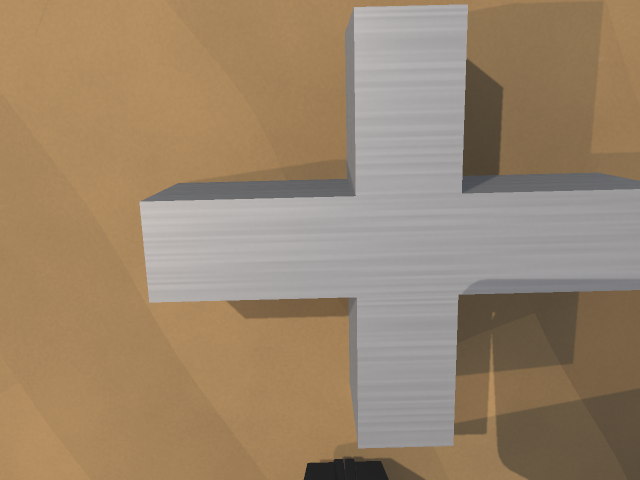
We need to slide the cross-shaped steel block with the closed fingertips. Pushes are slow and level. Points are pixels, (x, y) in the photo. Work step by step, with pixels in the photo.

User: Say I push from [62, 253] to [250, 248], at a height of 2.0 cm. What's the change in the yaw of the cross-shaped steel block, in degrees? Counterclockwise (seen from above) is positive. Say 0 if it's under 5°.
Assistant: Center of mass: [396, 230]
Looking along the push, its line passes 0.2 cm right of the center of mass.
That leaves almost no lever to turn it.
Answer: 0
